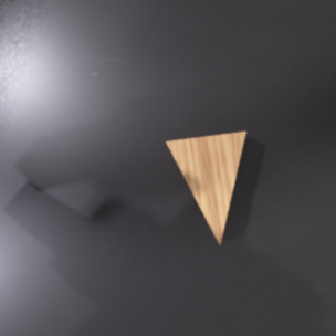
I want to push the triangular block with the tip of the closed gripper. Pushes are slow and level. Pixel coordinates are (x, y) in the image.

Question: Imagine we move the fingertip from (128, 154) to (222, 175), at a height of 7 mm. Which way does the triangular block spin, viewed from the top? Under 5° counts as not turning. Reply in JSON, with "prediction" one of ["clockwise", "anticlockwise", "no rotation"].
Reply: {"prediction": "clockwise"}
